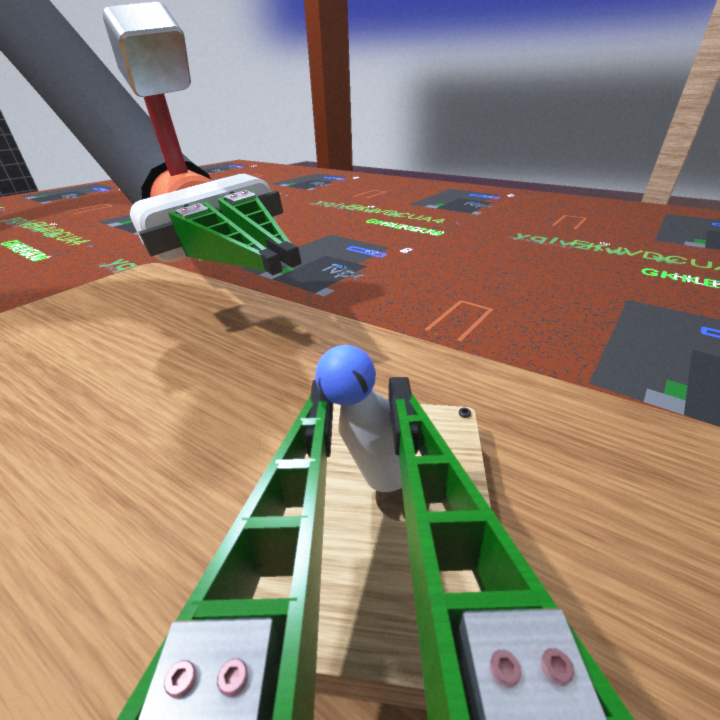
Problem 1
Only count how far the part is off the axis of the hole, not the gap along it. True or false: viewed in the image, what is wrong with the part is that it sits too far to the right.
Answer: False

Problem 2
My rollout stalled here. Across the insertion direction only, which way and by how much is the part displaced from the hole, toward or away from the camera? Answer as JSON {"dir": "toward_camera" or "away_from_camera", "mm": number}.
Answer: {"dir": "away_from_camera", "mm": 5}

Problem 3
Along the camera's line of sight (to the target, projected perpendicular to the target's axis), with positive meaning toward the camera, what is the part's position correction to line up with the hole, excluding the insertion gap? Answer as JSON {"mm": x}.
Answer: {"mm": 5}

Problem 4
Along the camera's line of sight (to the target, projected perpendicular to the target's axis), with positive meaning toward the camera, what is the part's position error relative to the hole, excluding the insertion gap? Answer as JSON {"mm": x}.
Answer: {"mm": -5}

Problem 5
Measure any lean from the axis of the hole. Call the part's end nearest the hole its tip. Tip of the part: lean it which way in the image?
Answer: Left

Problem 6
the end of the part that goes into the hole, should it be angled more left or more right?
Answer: left
